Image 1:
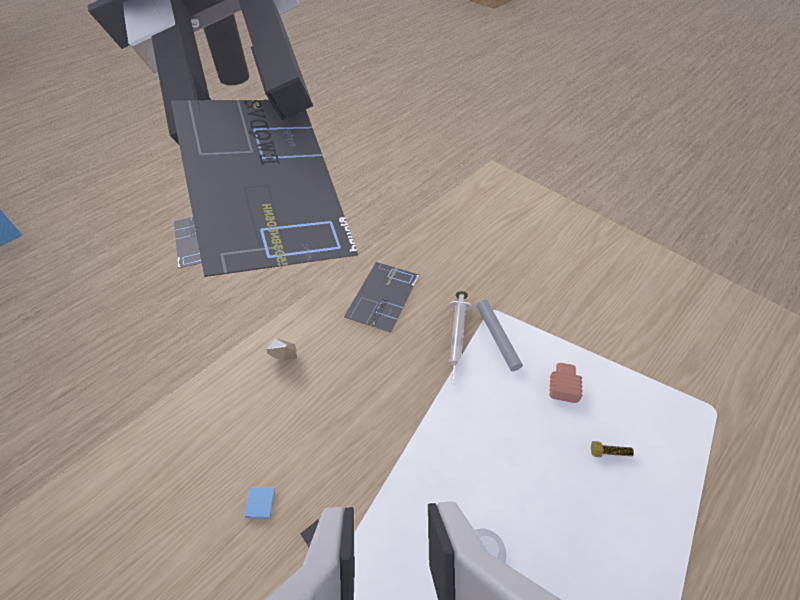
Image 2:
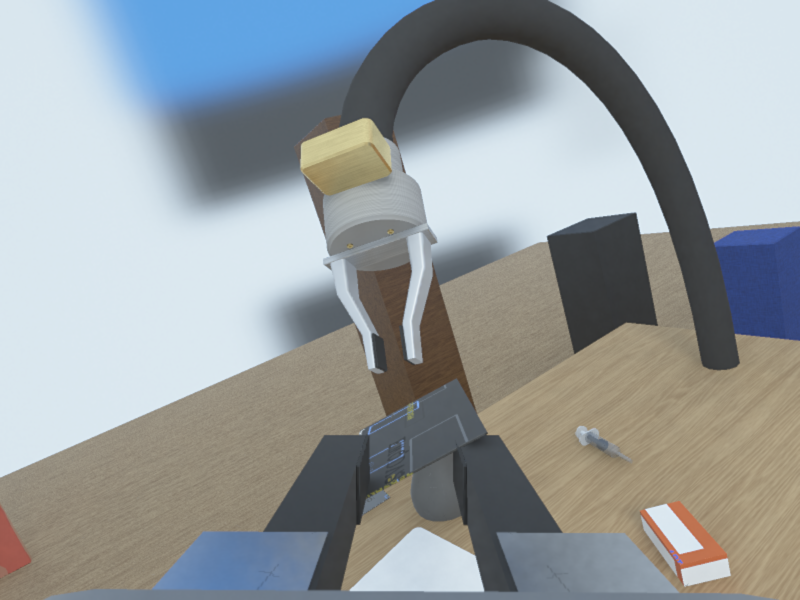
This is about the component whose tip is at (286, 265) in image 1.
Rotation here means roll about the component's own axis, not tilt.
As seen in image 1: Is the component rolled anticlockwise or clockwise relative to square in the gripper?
Clockwise
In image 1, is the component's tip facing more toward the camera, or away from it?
Toward
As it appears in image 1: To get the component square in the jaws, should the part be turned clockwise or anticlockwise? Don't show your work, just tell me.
Anticlockwise
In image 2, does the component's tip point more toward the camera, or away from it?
Away
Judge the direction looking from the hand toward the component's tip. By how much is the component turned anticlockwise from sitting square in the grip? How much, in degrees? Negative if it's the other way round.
28
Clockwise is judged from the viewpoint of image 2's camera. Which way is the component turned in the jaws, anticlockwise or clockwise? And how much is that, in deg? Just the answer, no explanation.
Anticlockwise, 28 deg
